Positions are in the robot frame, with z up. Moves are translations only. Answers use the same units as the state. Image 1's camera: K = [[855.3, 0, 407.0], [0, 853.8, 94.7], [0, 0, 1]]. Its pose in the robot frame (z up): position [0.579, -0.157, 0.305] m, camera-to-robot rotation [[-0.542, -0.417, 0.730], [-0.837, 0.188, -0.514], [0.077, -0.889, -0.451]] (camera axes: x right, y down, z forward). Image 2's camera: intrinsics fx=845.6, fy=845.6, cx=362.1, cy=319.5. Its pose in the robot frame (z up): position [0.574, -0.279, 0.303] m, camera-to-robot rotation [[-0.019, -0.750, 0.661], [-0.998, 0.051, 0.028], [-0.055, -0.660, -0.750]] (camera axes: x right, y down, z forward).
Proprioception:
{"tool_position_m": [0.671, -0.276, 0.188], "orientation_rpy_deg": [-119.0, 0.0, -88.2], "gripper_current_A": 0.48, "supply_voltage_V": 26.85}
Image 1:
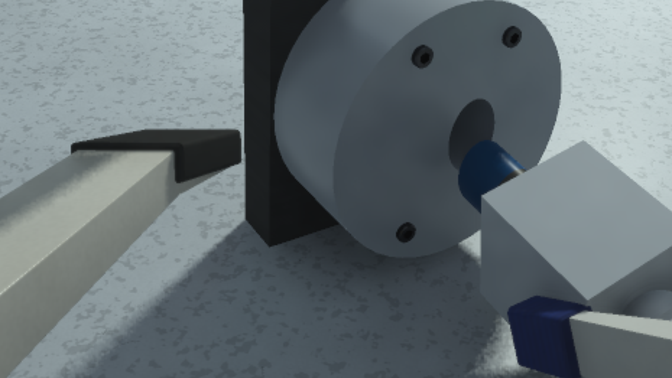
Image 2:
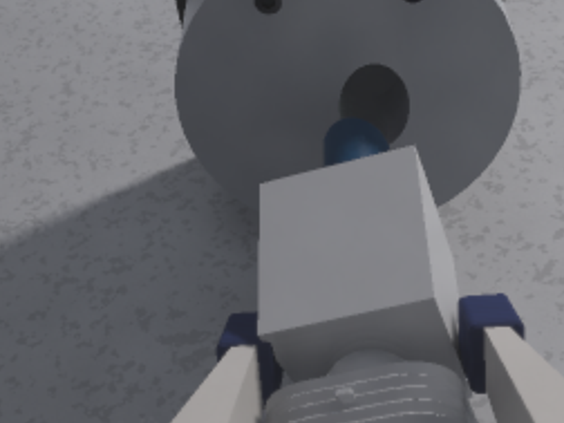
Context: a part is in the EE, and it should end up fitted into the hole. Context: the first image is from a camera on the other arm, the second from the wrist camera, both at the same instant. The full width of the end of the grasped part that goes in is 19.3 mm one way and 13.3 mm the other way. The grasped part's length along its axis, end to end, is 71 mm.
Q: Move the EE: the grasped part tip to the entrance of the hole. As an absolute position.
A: [0.680, -0.280, 0.192]
